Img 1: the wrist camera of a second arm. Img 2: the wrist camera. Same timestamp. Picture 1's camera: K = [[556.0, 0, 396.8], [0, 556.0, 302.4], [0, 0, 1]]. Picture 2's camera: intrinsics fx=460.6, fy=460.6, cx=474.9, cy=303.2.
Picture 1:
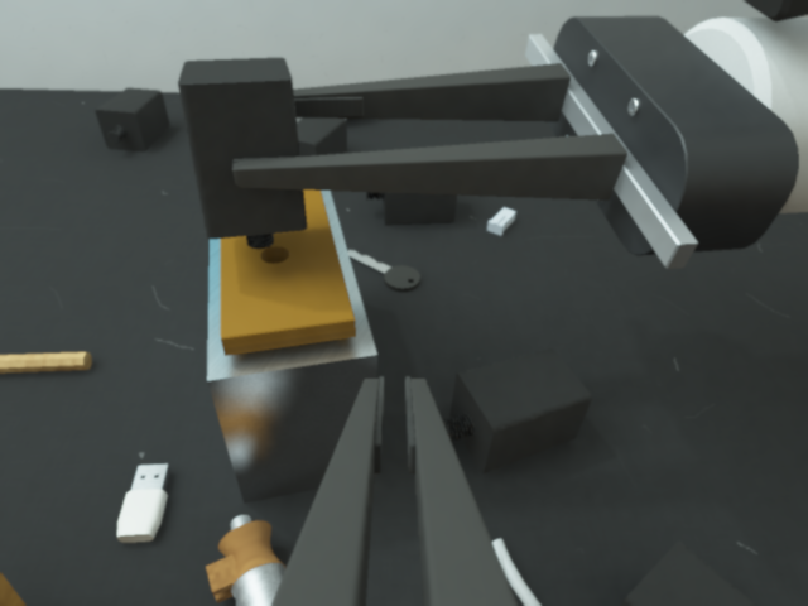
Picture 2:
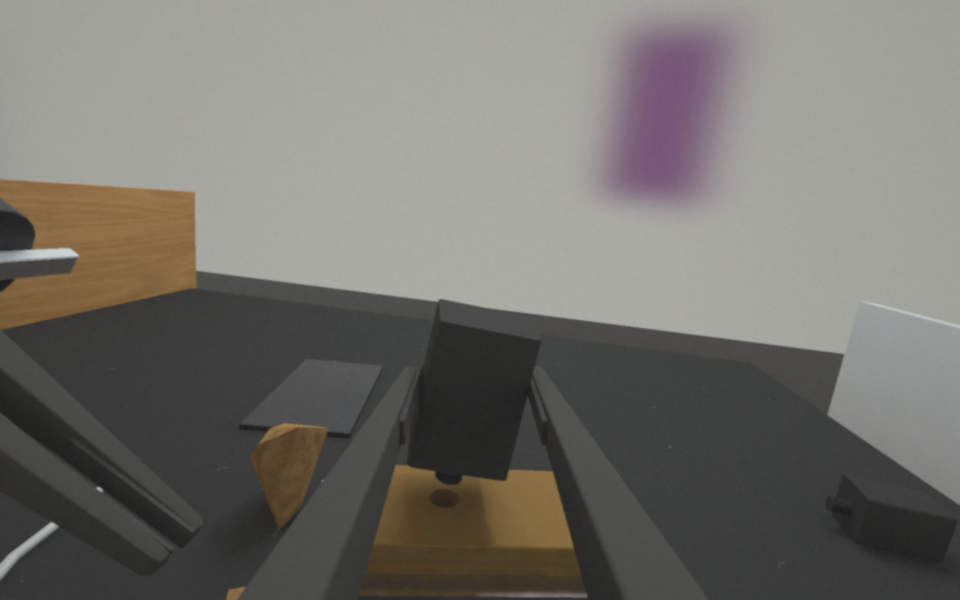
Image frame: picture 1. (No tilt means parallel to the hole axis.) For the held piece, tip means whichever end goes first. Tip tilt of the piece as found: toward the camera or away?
As found, the tip is tilted 7° toward the camera.
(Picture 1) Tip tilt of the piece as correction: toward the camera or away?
As correction, the tip should be tilted 7° away from the camera.
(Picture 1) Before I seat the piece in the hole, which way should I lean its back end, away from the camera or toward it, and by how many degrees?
Toward the camera, by 7 degrees.
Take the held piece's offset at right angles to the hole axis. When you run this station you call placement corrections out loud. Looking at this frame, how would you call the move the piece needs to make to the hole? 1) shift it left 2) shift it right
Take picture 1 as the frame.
2
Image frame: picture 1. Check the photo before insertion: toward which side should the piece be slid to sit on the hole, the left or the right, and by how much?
The right, 4.4 mm
